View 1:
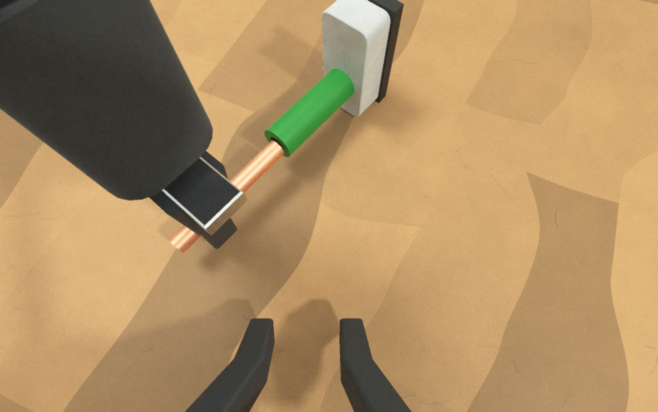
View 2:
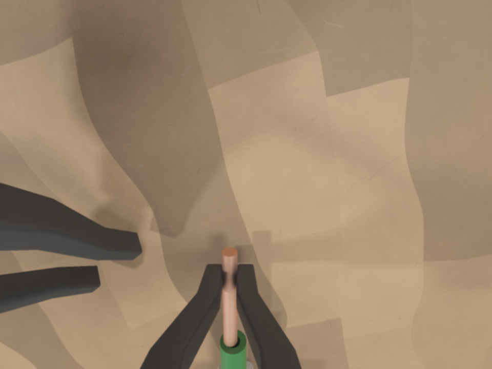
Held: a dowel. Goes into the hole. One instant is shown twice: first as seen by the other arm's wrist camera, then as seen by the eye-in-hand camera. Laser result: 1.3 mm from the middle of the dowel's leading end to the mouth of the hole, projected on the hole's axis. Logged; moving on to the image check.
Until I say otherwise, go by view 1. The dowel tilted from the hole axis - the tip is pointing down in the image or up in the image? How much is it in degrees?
0.7 degrees up
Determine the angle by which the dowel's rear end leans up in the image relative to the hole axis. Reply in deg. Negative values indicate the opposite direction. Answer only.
-0.7
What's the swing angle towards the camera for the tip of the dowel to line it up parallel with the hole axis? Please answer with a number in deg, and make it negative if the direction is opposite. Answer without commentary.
-2.9
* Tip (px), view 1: [277, 147]
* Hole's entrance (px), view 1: [277, 144]
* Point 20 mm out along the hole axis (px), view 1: [249, 169]
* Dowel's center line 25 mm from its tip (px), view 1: [243, 181]
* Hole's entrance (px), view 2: [233, 341]
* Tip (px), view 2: [230, 340]
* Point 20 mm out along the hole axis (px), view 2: [232, 319]
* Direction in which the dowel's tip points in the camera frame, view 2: [-0.01, 0.94, 0.33]
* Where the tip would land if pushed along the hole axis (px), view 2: [230, 341]
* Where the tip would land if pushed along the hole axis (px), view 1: [279, 145]
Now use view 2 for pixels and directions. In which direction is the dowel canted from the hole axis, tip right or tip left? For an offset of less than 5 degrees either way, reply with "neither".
neither
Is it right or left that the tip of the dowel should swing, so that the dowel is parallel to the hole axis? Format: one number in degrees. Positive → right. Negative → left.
+1.0
